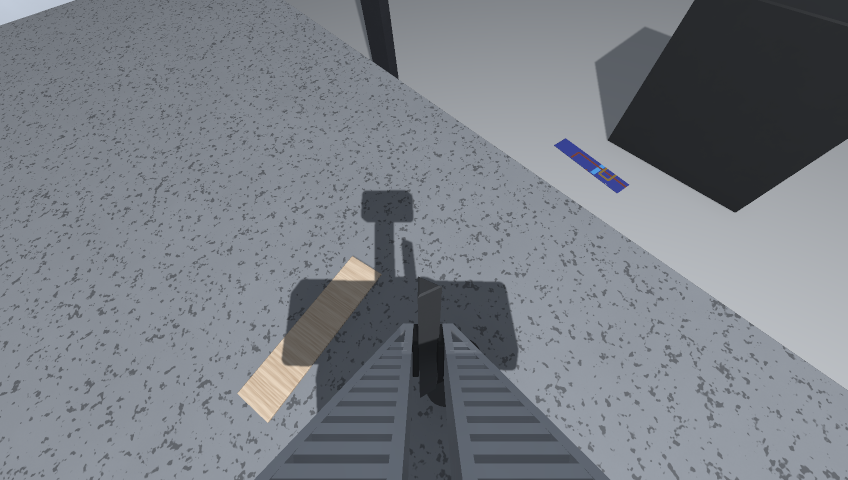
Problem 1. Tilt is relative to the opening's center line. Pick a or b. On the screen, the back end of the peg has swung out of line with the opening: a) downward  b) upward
b
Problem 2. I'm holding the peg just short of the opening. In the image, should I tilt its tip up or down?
Up
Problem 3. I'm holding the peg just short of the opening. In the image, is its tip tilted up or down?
Down
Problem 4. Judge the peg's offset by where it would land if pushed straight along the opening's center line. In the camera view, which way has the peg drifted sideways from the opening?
To the left
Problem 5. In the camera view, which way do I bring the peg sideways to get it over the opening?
To the right
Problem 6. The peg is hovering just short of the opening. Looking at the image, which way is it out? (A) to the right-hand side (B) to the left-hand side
B
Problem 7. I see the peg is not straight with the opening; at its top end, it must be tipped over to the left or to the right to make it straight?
It must be tipped to the left.
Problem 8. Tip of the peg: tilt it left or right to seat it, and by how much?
Right by 3°
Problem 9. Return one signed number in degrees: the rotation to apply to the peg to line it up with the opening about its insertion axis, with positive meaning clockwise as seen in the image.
10
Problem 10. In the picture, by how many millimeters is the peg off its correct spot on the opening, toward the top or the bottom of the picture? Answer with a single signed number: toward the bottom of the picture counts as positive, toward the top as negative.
+7 mm
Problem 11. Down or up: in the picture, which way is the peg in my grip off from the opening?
down
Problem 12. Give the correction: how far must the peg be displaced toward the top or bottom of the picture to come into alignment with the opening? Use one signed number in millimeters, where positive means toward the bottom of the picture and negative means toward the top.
-7 mm
